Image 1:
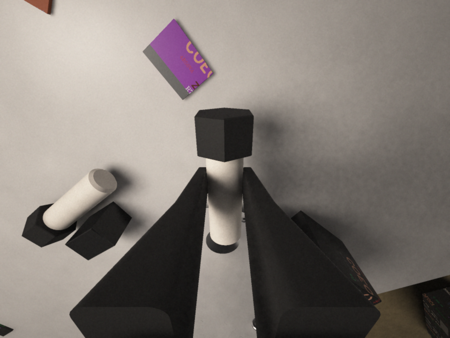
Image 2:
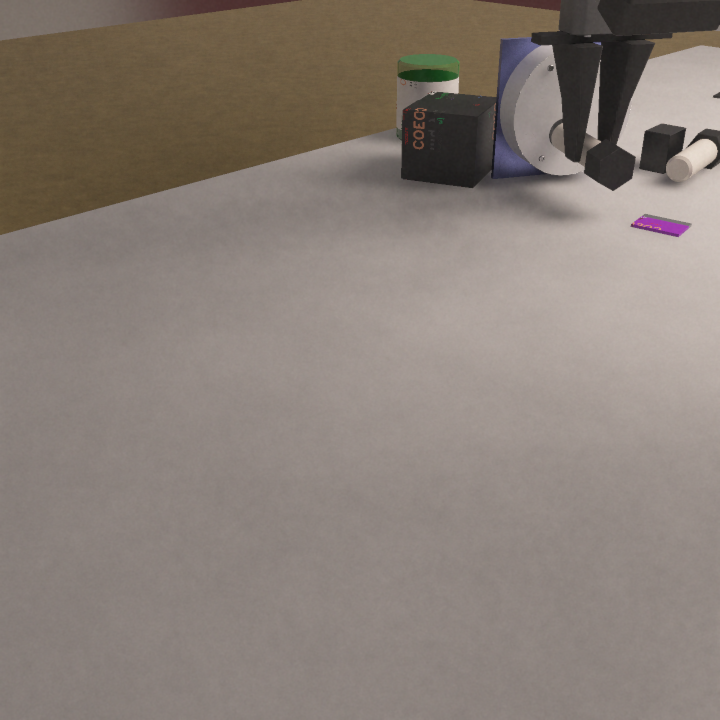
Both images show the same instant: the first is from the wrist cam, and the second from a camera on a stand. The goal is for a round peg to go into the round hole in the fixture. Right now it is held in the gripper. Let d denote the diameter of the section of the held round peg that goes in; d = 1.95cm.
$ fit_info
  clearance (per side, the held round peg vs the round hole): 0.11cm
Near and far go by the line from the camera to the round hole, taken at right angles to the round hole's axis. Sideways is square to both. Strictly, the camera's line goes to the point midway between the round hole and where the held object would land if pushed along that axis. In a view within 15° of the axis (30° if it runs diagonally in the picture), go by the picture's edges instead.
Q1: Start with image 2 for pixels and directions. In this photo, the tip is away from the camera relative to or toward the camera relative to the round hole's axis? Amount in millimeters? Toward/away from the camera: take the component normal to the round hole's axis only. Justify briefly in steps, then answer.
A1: Image 2: tip at (562, 135), round hole at (562, 133)
Image 1: tip at (225, 235), round hole at (222, 239)
Let g be the gap along the axis, d the offset away from image 2's camera, and s the offset downward in image 2
s ≈ 1.3 mm
In image 2 it looks 0.5 mm out along the axis: 0.53 g + 0.85 d = 0.5
In image 1 it looks 1.7 mm across the axis (right is positive): -0.87 d + 0.5 s = 1.7
Solving: g = 2.9 mm, d = -1.2 mm
Final answer: toward, 1.2 mm

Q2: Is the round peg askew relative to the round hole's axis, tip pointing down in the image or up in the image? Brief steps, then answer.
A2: Tip at (562, 135)
50 mm back along its center line: (597, 157)
If it were straight, that would be at (597, 154)
The difference has a component of 2.2 px down in the image
At about 1.57 px/mm, that's 2.2 / 1.57 = 1.4 mm
Its tail end leans asin(1.4 / 50) = 2° that way, so its tip points up in the image
Final answer: up

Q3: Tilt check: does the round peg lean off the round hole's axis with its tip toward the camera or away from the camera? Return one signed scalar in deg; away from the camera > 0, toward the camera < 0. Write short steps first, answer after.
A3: If it were straight, the round peg would be seen about 32° from end-on
It's seen about 33° from end-on
Its tail end leans 33 - 32 = 1° away from the camera, so its tip points toward the camera
Final answer: -1

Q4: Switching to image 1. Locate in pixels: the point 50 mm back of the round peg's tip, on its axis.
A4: (224, 163)

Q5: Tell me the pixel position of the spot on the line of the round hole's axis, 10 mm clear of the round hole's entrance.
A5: (222, 227)

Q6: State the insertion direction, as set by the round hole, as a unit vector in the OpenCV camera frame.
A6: [0.00, 0.88, 0.47]

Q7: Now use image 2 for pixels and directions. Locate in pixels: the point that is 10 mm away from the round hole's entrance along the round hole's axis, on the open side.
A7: (569, 137)

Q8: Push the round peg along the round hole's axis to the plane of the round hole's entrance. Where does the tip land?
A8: (560, 134)

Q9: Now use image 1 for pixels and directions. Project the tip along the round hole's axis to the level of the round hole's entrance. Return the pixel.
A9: (225, 238)
